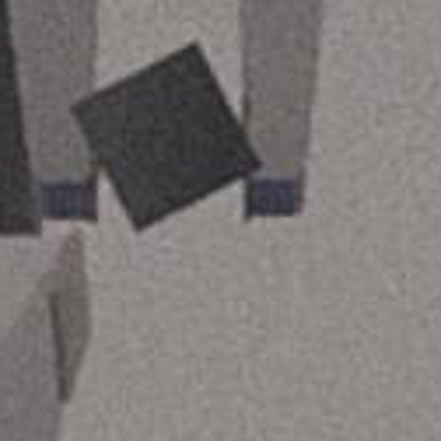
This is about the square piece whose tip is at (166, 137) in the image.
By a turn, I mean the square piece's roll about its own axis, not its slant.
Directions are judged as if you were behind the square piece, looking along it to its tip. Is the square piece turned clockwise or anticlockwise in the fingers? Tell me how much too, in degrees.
27° clockwise

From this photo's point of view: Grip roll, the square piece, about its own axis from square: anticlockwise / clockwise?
Anticlockwise

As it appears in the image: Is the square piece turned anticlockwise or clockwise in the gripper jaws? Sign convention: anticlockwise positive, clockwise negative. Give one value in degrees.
27
